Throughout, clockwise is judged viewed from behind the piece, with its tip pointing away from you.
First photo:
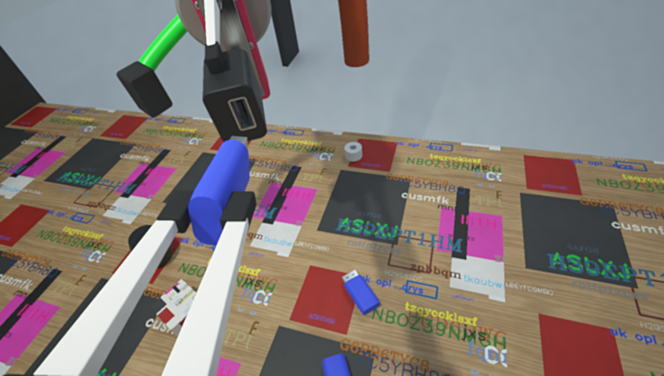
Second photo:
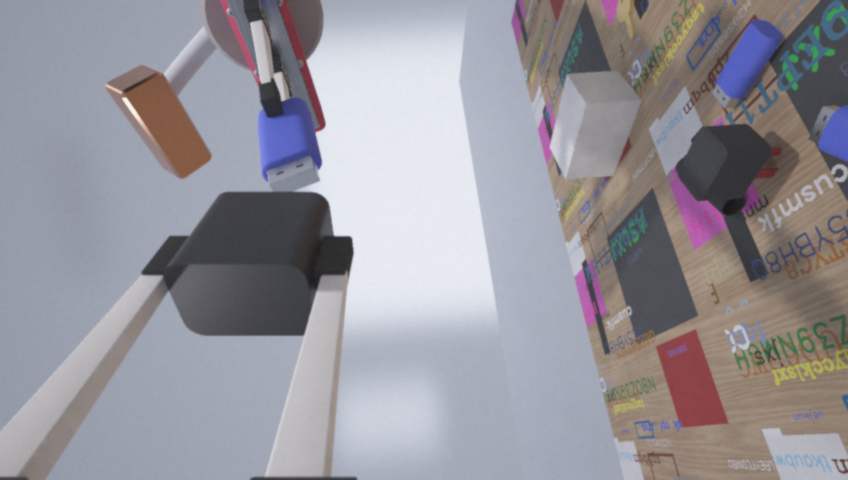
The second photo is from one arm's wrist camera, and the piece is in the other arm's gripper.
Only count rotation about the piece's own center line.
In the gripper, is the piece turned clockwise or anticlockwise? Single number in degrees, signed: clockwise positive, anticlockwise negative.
+5
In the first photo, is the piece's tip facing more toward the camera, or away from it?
Away
